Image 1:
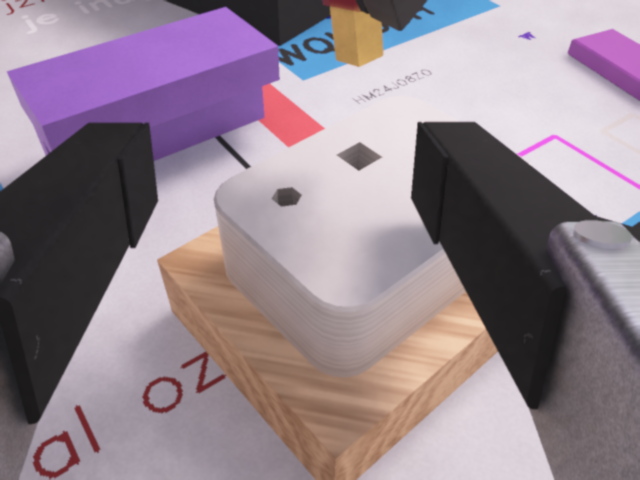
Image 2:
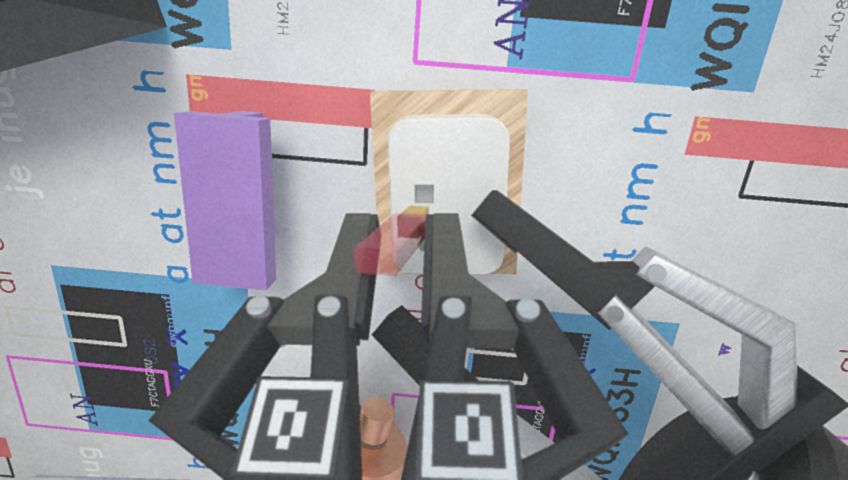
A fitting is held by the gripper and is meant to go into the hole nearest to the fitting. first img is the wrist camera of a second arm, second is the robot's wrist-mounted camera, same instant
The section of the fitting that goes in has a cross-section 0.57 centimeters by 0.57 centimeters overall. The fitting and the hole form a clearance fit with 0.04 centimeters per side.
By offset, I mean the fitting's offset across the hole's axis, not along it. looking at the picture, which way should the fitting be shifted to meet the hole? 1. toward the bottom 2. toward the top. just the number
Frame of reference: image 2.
2
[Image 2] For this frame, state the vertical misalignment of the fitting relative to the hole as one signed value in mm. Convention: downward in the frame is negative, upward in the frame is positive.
-1.1 mm
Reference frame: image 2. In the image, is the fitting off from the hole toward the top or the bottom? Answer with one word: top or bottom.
bottom
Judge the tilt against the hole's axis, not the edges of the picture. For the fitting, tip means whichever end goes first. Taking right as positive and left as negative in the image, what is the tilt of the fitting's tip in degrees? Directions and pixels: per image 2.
11.8°
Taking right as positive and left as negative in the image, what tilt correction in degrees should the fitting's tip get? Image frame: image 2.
-11.8°
